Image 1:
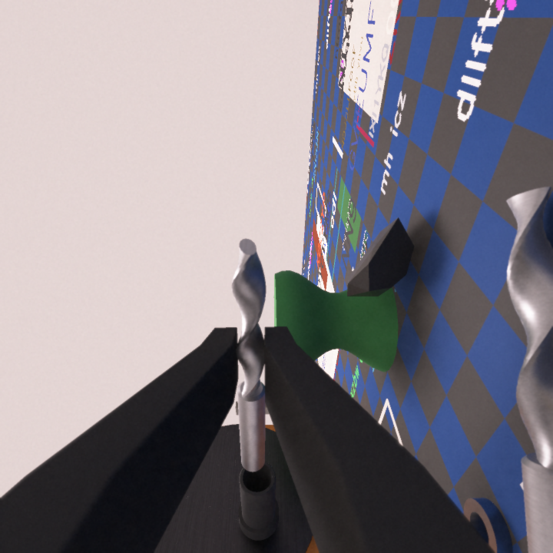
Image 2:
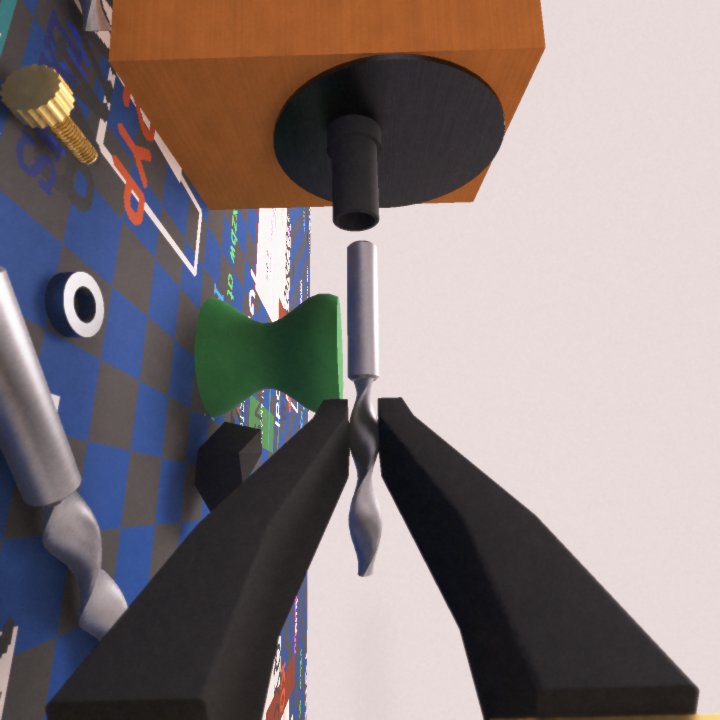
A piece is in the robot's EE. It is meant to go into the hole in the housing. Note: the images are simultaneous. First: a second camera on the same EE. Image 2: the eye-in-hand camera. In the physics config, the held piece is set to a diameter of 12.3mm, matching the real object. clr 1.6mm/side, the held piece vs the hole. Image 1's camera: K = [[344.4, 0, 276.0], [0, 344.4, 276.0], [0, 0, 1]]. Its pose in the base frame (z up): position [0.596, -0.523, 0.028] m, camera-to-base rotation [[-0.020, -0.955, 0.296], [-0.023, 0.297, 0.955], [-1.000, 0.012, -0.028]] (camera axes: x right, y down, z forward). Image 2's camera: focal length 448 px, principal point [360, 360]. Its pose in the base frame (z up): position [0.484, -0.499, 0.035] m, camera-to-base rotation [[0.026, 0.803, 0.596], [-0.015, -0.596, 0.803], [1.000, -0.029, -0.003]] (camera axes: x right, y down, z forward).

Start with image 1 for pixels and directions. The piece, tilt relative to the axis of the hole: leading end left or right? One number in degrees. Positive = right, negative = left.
-1
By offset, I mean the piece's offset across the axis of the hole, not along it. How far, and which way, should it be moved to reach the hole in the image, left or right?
1.8 mm right
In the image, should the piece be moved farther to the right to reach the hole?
Yes
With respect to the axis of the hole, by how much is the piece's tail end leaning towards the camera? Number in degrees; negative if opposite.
3
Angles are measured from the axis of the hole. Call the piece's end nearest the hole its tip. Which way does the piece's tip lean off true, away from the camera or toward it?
Away
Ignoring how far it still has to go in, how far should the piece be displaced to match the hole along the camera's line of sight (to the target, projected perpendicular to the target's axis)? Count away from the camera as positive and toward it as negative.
-2.7 mm
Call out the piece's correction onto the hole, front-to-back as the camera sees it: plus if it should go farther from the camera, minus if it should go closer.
-2.7 mm
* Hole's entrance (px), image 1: [257, 476]
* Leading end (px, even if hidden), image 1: [253, 461]
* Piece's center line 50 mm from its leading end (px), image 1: [251, 397]
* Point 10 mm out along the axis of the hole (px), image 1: [256, 465]
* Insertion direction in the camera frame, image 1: [0.00, 0.88, 0.48]
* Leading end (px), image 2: [361, 246]
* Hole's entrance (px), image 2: [356, 221]
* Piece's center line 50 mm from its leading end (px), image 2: [363, 364]
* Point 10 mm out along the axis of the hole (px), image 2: [356, 244]
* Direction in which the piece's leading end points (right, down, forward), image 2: [-0.01, -0.98, 0.22]
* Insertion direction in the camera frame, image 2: [-0.03, -0.99, 0.17]
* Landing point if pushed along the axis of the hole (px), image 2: [361, 224]
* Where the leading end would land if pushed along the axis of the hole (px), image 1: [253, 472]
